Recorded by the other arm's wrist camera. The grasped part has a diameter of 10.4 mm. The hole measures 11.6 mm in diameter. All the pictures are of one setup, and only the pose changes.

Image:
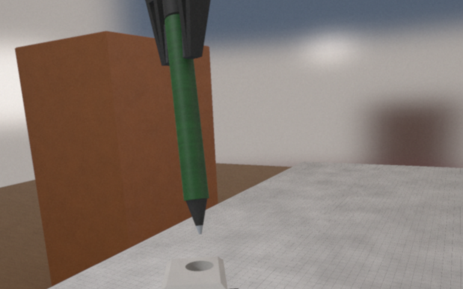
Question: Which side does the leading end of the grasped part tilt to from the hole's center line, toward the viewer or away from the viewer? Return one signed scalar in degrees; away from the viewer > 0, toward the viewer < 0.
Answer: -14
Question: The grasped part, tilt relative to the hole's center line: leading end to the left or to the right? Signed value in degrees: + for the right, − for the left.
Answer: 3
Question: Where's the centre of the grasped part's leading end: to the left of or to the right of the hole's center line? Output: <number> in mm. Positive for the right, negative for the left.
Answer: 1.0
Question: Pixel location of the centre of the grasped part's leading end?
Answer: [200, 234]
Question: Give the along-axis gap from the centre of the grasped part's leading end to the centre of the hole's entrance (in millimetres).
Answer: 12.9

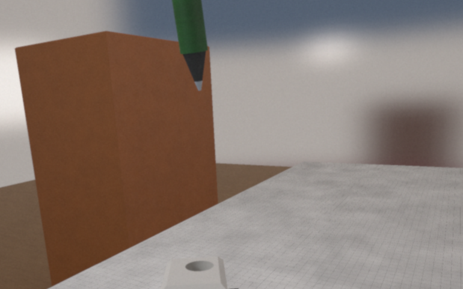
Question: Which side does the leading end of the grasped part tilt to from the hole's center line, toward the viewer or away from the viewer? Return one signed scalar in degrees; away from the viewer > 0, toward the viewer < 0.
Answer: 12
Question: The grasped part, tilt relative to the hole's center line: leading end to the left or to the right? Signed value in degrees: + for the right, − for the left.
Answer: 6
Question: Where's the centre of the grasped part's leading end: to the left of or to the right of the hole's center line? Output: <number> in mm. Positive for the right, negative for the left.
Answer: 3.4
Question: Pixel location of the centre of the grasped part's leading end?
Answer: [199, 90]
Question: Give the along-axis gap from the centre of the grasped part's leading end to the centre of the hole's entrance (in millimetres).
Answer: 69.9
